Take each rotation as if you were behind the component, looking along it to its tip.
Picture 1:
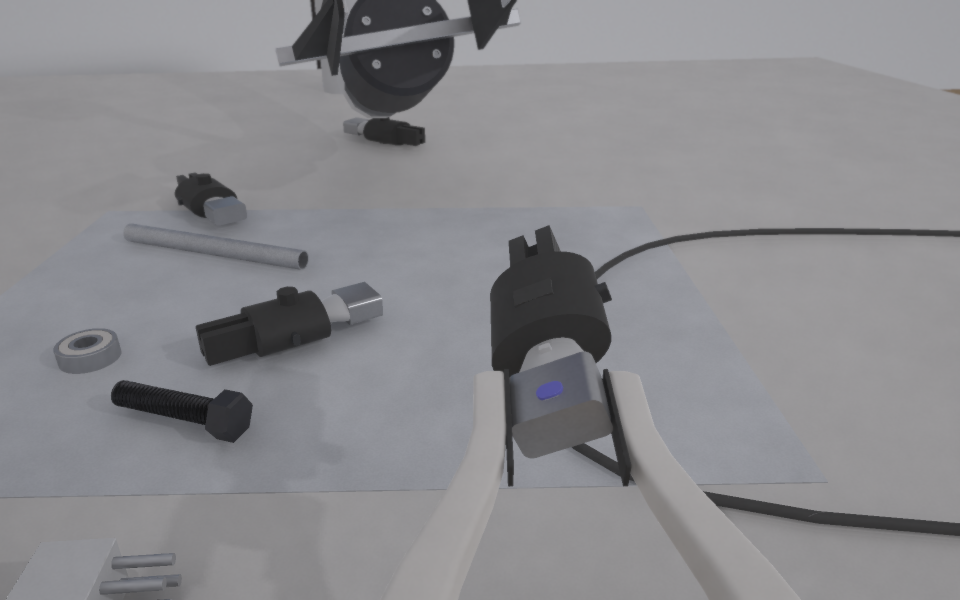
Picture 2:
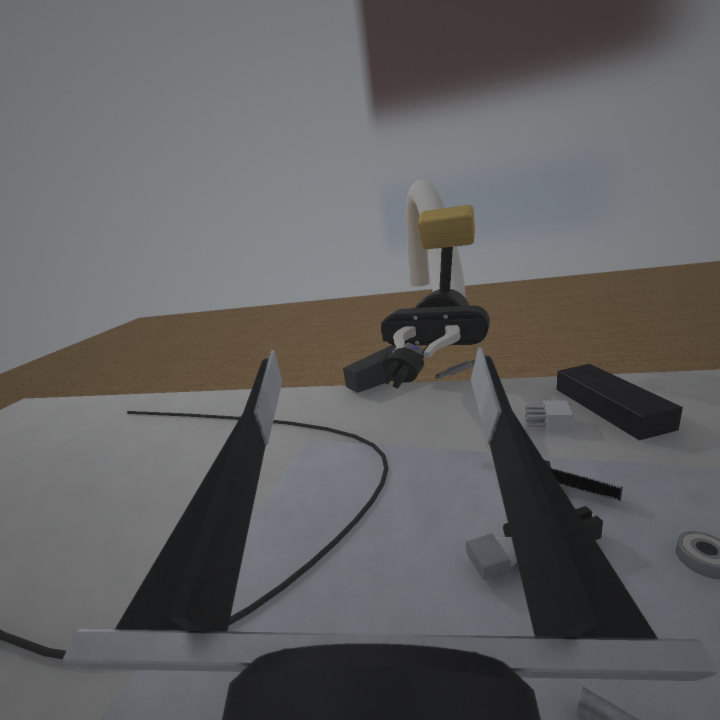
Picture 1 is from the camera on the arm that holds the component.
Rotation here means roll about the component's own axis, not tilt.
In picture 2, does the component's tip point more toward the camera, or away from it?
toward
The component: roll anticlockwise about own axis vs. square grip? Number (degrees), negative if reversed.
24
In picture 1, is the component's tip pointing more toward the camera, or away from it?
away
